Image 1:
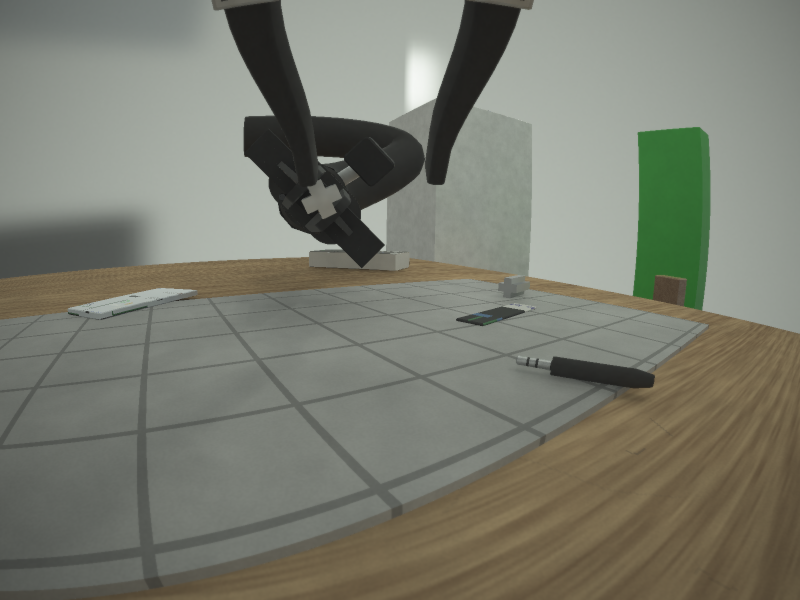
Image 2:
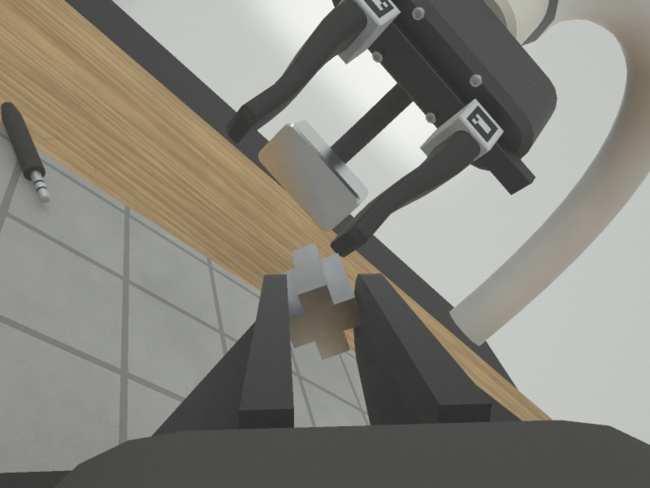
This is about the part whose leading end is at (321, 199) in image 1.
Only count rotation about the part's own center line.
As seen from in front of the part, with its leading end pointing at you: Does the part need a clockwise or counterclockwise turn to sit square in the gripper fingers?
counterclockwise
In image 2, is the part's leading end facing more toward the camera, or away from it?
away
